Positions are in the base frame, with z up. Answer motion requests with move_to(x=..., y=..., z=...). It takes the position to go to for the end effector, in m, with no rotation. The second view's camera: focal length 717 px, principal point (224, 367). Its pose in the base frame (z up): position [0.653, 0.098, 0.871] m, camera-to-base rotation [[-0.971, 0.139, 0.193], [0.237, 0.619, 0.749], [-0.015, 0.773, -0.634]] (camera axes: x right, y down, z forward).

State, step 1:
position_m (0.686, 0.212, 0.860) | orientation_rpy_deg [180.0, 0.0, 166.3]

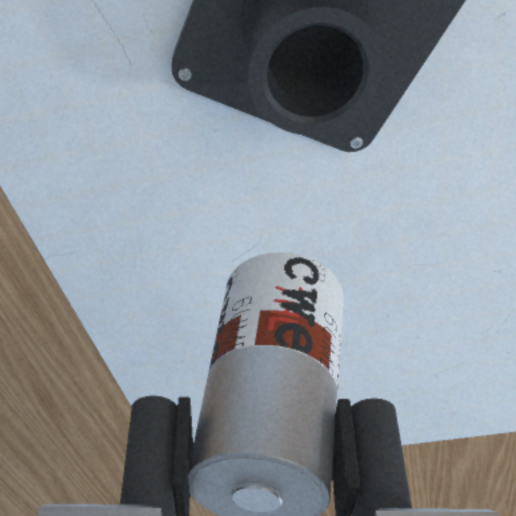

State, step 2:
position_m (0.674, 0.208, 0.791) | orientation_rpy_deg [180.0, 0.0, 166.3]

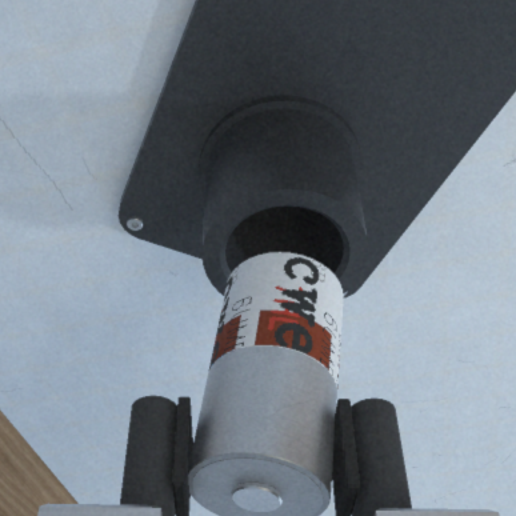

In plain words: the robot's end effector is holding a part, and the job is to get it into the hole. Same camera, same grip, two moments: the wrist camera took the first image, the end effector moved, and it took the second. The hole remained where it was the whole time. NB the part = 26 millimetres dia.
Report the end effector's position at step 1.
(0.686, 0.212, 0.860)

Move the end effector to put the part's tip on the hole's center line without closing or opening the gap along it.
move_to(x=0.674, y=0.209, z=0.791)
